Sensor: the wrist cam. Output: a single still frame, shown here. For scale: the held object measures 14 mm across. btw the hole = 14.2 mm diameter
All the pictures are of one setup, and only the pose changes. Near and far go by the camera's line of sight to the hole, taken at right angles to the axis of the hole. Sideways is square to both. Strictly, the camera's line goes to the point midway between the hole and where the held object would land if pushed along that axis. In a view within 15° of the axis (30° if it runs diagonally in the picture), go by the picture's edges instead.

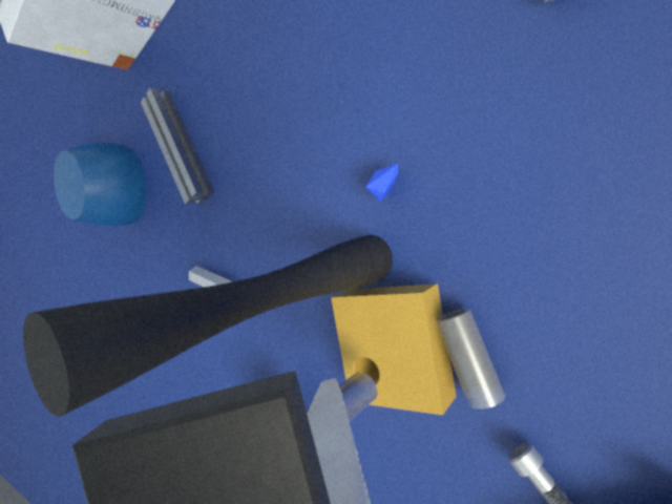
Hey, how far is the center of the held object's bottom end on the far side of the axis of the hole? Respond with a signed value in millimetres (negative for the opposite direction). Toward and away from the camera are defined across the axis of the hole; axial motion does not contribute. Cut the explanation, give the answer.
-8.4
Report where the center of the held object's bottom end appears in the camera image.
[365, 386]
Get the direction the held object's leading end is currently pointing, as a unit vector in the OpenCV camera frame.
[0.68, -0.27, 0.68]
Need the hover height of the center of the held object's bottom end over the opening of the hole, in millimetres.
16.8 mm

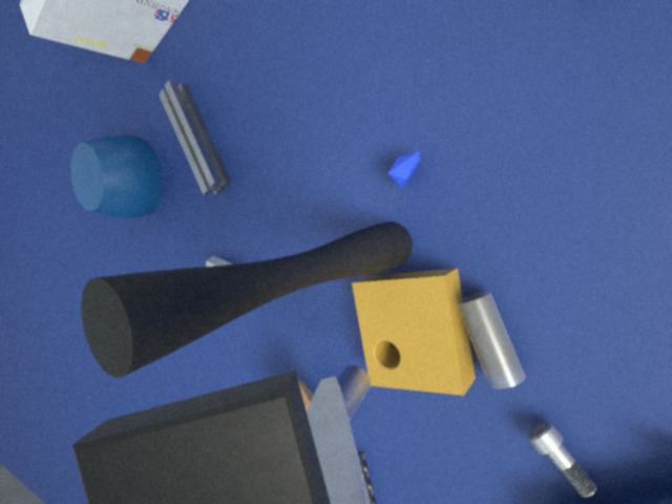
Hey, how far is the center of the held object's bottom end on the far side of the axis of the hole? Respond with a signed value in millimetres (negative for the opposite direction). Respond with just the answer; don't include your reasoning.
1.7
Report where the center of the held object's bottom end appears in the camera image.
[356, 378]
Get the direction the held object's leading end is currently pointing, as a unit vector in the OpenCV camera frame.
[0.46, -0.37, 0.81]
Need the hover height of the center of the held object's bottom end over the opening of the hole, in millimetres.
26.9 mm

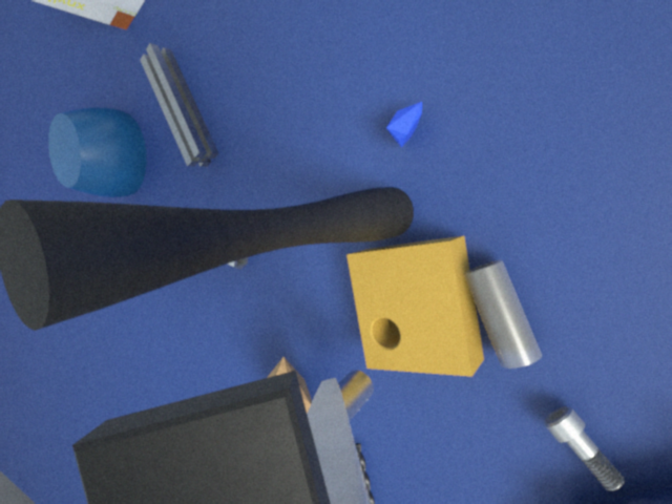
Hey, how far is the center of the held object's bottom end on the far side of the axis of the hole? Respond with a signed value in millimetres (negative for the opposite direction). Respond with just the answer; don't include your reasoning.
19.9
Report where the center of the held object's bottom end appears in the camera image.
[359, 384]
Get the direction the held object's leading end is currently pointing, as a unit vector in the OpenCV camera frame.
[0.54, -0.26, 0.80]
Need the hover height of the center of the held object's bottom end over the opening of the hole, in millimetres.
11.0 mm

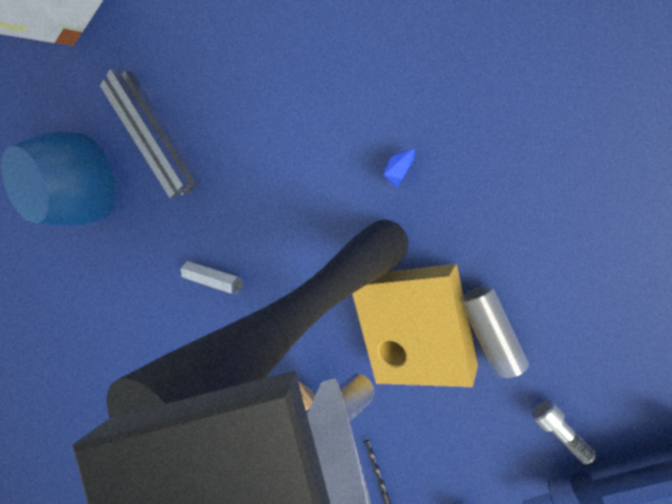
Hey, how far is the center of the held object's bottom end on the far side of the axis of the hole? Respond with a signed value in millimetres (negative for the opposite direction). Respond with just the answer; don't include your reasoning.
4.2
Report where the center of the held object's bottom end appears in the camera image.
[361, 388]
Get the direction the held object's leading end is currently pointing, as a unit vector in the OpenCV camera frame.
[0.57, -0.15, 0.81]
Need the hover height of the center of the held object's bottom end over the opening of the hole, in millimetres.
29.0 mm

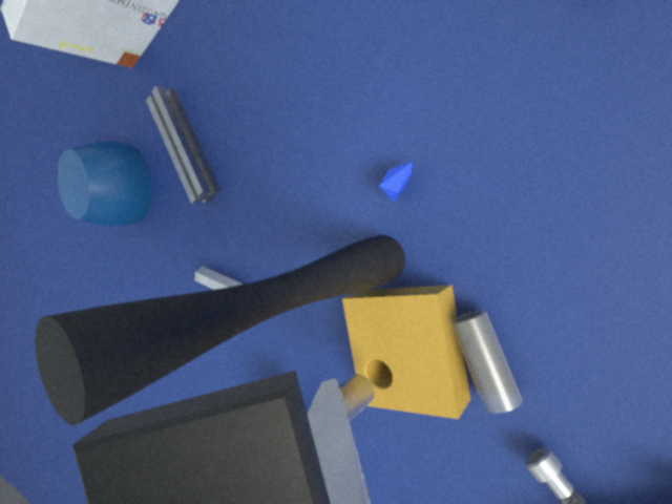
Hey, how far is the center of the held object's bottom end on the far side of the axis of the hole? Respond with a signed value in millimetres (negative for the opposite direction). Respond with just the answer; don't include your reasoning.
0.0
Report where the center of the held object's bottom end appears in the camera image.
[361, 388]
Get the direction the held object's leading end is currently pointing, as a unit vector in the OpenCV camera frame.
[0.57, -0.15, 0.81]
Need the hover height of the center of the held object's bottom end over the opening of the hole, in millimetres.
16.2 mm

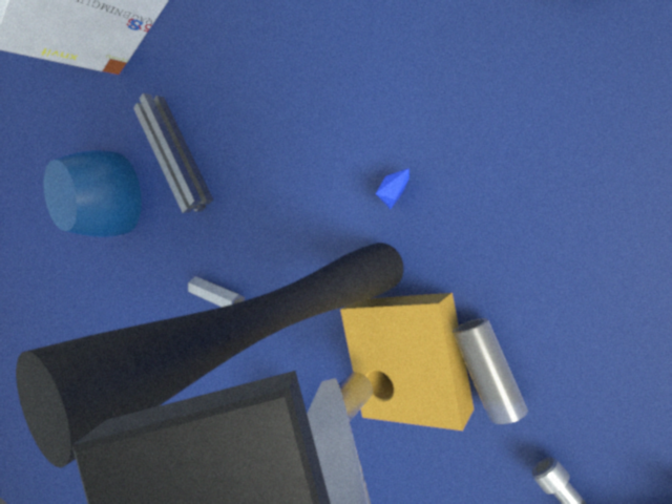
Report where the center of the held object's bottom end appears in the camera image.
[358, 386]
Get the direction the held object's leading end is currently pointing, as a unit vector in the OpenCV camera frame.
[0.51, -0.19, 0.84]
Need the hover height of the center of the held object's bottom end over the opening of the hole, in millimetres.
11.7 mm

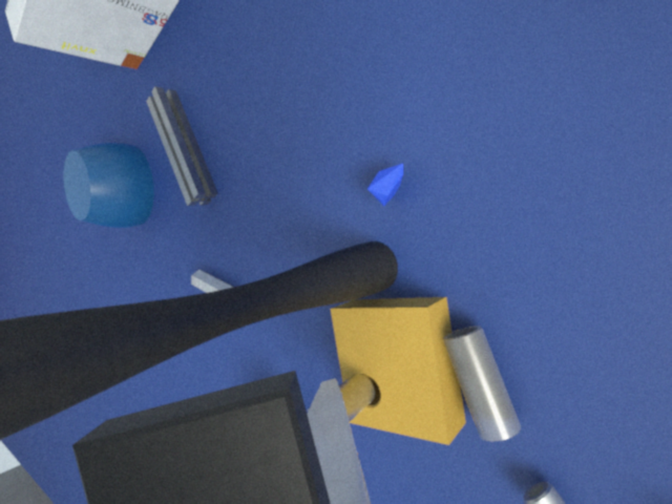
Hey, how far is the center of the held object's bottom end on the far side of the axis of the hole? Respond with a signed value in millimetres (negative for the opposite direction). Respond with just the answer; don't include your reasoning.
0.6
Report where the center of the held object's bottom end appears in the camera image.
[361, 388]
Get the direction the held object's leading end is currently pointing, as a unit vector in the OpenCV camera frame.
[0.57, -0.15, 0.81]
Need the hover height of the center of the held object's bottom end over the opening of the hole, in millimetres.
1.5 mm

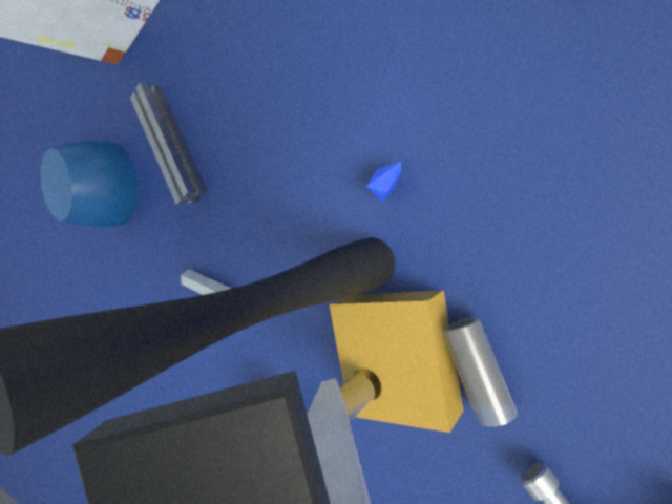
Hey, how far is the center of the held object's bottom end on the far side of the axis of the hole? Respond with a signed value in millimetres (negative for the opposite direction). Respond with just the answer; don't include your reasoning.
0.0
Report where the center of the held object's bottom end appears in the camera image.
[361, 388]
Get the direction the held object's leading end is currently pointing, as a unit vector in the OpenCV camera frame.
[0.57, -0.15, 0.81]
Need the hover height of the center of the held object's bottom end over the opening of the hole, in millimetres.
5.1 mm
